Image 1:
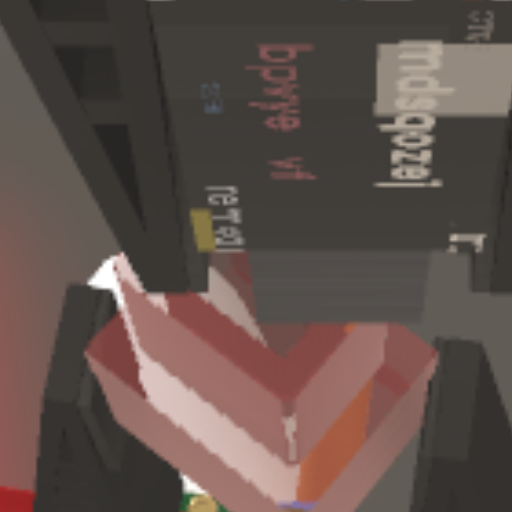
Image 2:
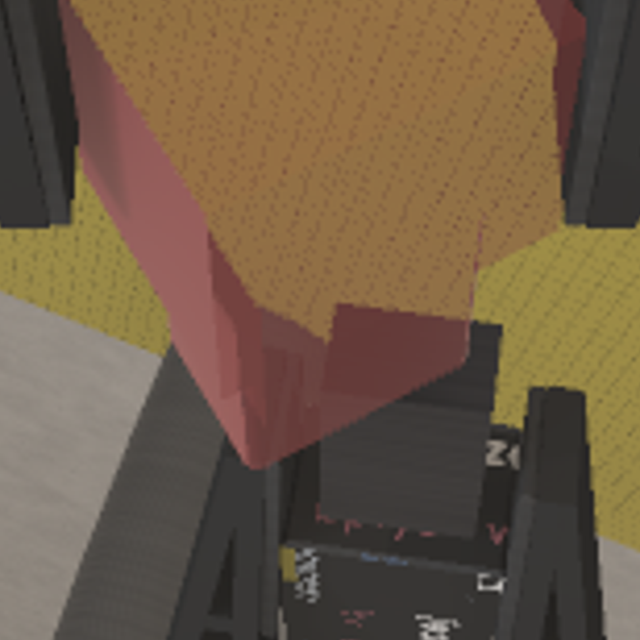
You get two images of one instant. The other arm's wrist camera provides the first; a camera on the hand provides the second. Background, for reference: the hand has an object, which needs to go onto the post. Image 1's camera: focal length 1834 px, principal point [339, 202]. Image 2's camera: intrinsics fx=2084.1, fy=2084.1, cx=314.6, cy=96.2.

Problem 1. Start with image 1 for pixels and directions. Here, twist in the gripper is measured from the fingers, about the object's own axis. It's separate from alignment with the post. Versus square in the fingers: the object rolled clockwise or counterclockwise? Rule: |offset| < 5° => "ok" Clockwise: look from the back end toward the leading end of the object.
counterclockwise

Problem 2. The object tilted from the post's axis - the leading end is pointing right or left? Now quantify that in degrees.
0°

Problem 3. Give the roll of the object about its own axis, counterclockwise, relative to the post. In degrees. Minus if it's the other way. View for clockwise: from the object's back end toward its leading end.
+38

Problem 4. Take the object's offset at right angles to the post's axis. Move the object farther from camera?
No

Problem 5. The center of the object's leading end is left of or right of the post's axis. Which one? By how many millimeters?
8.5 mm left

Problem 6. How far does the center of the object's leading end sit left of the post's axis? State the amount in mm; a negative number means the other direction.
+8.5
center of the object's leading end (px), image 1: [250, 272]
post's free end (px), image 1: [339, 277]
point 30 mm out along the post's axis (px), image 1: [339, 370]
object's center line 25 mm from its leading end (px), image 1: [260, 351]
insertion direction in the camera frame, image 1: [0.00, -0.38, -0.92]
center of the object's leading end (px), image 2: [317, 347]
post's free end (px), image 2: [413, 357]
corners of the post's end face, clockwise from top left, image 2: [335, 302], [503, 324], [493, 414], [320, 391]
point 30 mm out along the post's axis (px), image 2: [427, 178]
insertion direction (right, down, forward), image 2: [0.00, 0.57, 0.82]
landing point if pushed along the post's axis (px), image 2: [317, 355]
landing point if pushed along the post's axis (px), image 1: [249, 266]
